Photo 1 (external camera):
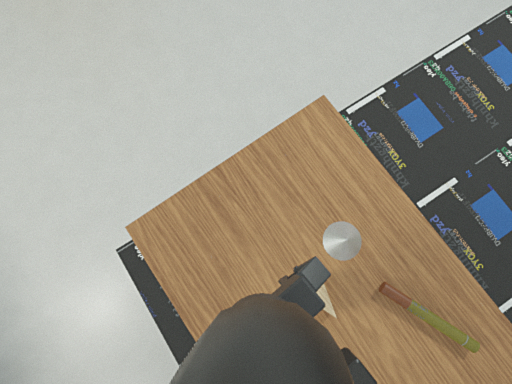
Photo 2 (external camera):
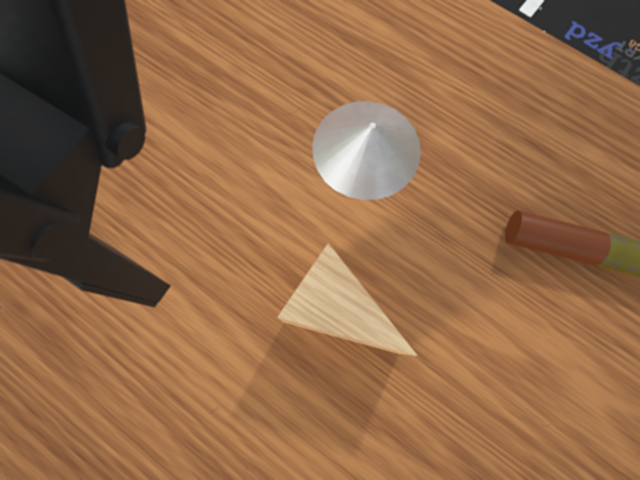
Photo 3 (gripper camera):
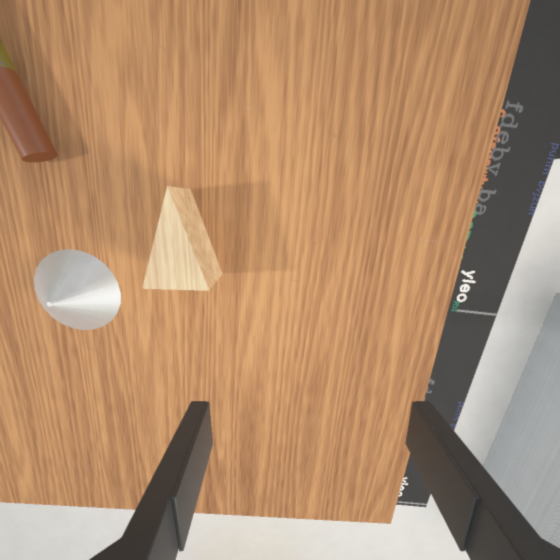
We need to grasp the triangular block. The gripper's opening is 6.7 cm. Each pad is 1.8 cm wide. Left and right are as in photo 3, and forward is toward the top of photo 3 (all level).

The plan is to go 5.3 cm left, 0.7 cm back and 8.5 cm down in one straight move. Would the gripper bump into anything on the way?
No.
